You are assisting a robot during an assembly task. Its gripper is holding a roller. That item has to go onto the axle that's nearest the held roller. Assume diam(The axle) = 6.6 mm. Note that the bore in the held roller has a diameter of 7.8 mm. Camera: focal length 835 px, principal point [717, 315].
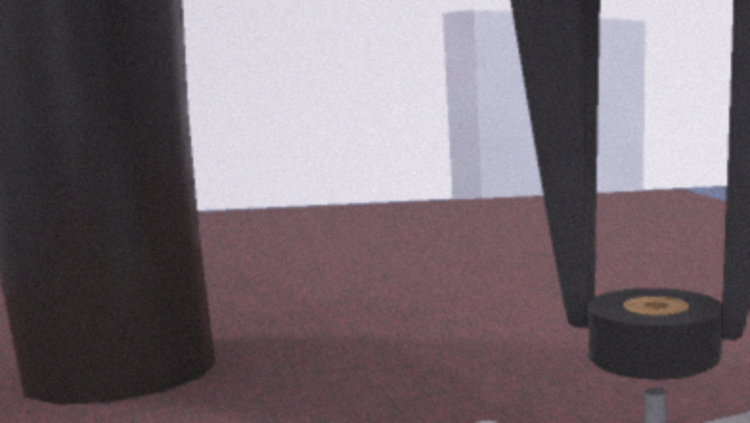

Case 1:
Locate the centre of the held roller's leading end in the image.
[655, 356]
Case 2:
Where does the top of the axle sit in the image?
[655, 391]
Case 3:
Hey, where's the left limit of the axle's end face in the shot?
[645, 391]
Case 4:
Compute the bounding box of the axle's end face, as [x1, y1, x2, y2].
[645, 387, 665, 395]
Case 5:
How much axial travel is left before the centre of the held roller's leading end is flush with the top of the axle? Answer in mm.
11 mm
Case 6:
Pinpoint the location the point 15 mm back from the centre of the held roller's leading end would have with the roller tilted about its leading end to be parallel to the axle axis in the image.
[656, 310]
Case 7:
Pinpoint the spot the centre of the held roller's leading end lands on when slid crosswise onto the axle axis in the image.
[656, 359]
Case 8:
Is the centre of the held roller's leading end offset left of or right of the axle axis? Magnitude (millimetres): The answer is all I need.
0 mm
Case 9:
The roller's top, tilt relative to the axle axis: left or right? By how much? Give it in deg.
0 degrees
